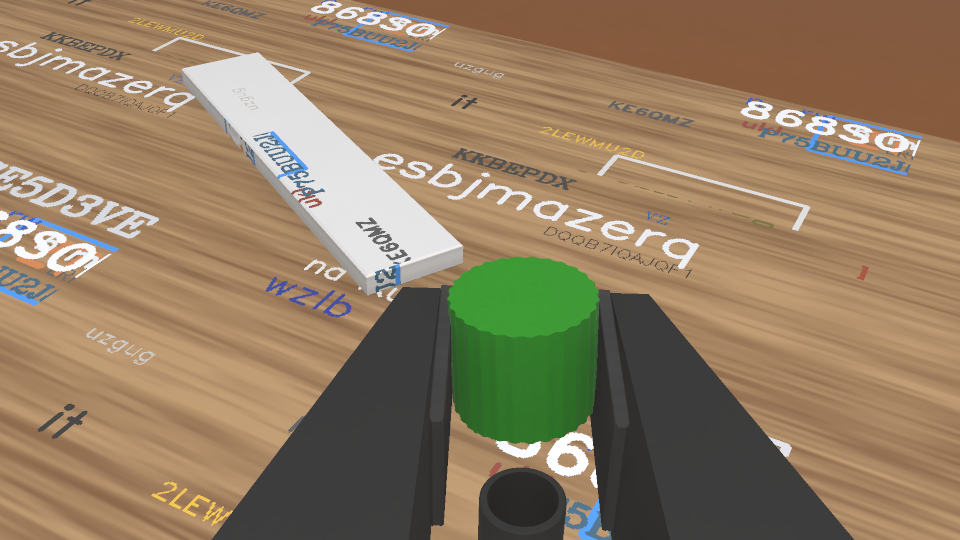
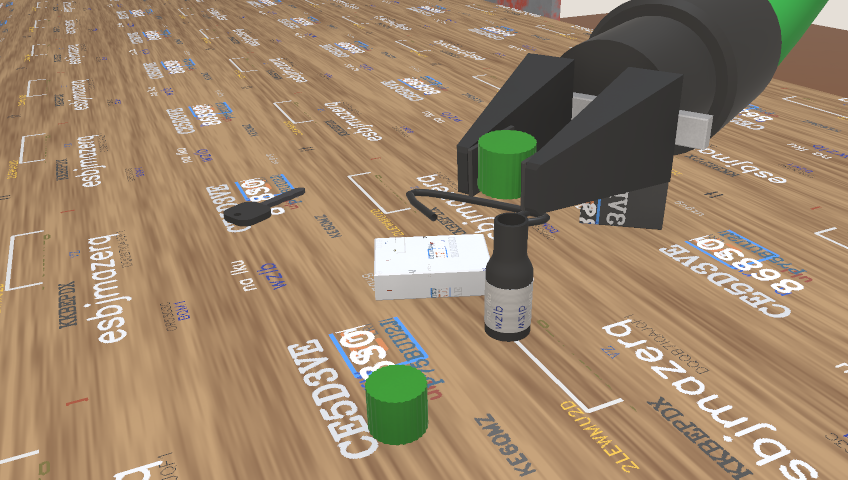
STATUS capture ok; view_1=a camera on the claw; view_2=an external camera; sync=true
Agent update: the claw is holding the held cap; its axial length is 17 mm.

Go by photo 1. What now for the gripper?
Tilt the held cap's top 3.1 deg right and 4.6 deg to the near side, pivoting on its leading end. Shift the held cap 0.0007 m right and 0.0051 m to the near side. Then guide it straight on.
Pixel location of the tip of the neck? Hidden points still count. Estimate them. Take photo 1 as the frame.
(522,498)
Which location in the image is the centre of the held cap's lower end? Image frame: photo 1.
(524,397)
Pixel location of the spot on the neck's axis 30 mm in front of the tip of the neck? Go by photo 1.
(533,334)
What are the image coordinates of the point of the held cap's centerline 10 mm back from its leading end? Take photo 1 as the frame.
(523,337)
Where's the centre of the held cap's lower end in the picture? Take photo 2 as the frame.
(505,186)
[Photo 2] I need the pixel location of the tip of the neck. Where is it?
(511,219)
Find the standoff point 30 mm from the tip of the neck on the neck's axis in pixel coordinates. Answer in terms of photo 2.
(514,139)
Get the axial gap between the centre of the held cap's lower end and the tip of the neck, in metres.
0.0147 m
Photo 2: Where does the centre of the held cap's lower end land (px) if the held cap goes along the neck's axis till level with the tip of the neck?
(504,224)
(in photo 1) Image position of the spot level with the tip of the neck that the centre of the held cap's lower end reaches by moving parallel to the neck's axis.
(519,471)
